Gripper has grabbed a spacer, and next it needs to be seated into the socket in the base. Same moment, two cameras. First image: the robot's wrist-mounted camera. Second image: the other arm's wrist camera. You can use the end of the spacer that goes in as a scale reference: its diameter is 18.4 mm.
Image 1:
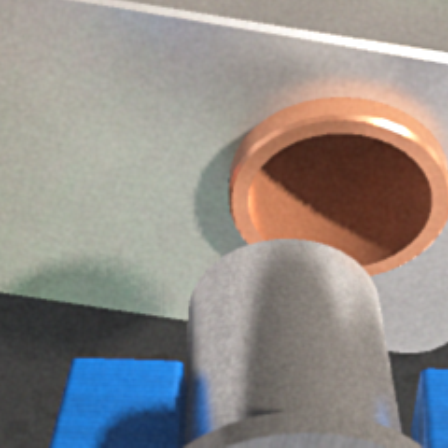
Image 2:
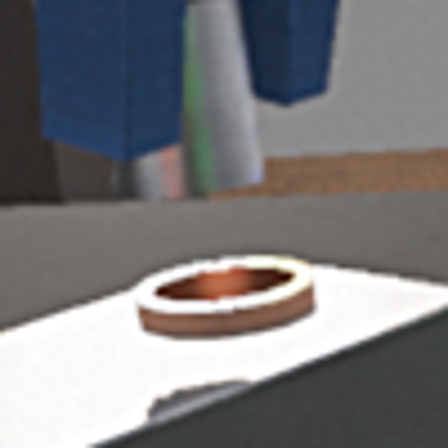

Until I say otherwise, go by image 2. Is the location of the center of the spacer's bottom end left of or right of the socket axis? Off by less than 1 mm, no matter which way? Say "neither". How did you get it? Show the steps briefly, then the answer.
Leading end at (190, 188), socket at (223, 283)
Gap along the axis ≈ 13.7 mm
Pushed straight in, it lands at (203, 296)
Its miss has a component of 21.6 px left
Scale that way ≈ 7.97 px/mm
Offset = 21.6 / 7.97 = 2.7 mm
So: Left
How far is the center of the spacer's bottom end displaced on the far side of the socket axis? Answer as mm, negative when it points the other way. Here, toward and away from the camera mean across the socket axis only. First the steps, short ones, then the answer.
Image 2: leading end at (190, 188), socket at (223, 283)
Image 1: leading end at (283, 312), socket at (339, 203)
Let g be the gap along the axis, d the offset away from image 2's camera, and s the offset to the right in image 2
s ≈ -2.7 mm
In image 2 it looks 12.0 mm out along the axis: 0.97 g + 0.24 d = 12.0
In image 1 it looks -5.9 mm across the axis (right is positive): 0.81 d + 0.59 s = -5.9
Solving: g = 13.7 mm, d = -5.3 mm
So: -5.3
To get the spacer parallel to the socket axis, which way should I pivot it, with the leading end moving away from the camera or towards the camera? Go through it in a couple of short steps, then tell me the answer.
If it were straight, the spacer would be seen about 80° from end-on
It's seen about 85° from end-on
Its back end leans 85 - 80 = 5° away from the camera, so its leading end points towards the camera
So: Away
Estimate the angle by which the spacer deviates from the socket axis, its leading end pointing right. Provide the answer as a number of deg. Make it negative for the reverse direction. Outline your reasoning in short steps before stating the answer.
Leading end at (190, 188)
10 mm back along its center line: (177, 107)
If it were straight, that would be at (179, 108)
The difference has a component of 1.7 px left
At about 8.24 px/mm, that's 1.7 / 8.24 = 0.2 mm
Its back end leans asin(0.2 / 10) = 1° that way, so its leading end points right
So: +1
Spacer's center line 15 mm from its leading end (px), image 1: (293, 440)
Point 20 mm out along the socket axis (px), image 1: (348, 357)
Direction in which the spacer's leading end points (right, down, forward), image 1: [-0.01, -0.49, 0.87]
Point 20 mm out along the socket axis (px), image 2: (204, 129)
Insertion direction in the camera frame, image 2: [0.13, 0.98, 0.17]
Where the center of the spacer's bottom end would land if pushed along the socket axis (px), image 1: (284, 212)
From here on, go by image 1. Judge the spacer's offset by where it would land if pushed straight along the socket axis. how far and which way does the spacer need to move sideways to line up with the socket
5.9 mm right
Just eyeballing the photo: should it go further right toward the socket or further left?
It should go further right.
